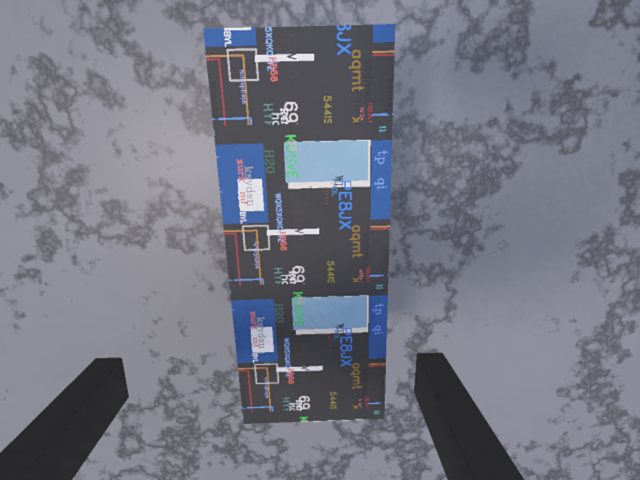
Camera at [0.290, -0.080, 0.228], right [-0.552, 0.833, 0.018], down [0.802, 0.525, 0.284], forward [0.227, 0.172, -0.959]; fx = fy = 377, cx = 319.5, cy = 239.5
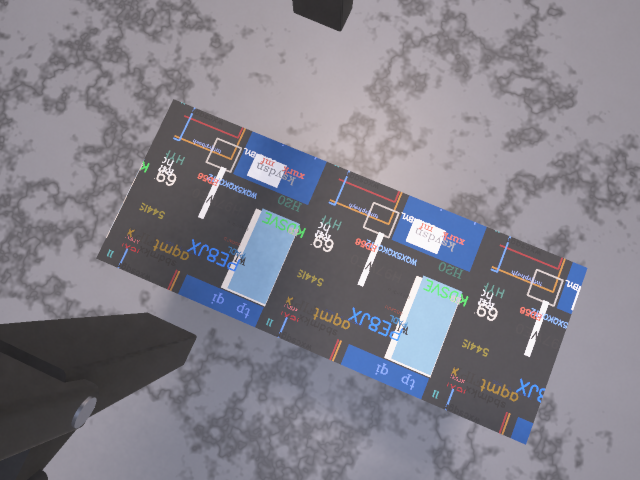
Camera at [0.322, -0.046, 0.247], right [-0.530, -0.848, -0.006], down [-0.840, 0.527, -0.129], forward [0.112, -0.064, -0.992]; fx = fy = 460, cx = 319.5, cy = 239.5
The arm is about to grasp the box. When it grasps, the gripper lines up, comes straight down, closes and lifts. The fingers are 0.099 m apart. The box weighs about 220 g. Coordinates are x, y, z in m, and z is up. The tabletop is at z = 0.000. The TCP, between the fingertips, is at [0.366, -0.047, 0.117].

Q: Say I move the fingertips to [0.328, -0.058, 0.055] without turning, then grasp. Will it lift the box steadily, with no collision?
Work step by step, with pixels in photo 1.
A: Open fingertips: [202, 226] and [412, 224]
Their height above the table: 0.055 m
Way in: clear.
The fingers overlap it by 0.040 m from their tips.
Width at the pads: 0.060 m
Once gripped, the pads press on it head-on.
Weight: about 220 g
Center of mass: [309, 223], 0.002 m horizontally from the middle of where it's gripped
The pads can hold that.
Answer: Yes

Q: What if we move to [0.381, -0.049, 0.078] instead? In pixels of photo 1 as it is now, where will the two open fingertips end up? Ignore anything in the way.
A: [150, 346] and [370, 343]

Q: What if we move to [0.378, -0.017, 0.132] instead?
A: [176, 476] and [479, 470]

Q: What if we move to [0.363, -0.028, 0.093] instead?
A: [200, 357] and [441, 353]
